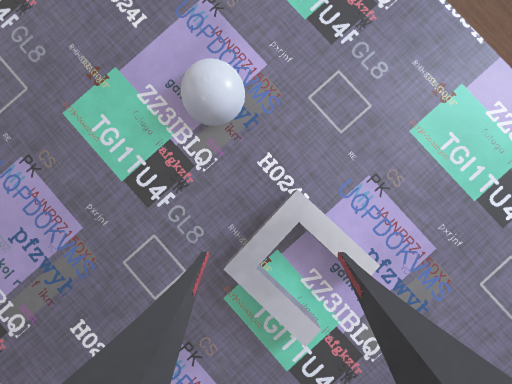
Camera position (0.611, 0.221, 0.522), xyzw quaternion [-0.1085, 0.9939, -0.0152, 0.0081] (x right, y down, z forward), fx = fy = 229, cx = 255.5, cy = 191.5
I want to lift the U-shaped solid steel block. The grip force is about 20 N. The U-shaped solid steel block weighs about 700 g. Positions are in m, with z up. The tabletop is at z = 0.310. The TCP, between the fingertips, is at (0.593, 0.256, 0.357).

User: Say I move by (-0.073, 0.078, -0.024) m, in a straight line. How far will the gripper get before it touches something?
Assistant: All the way
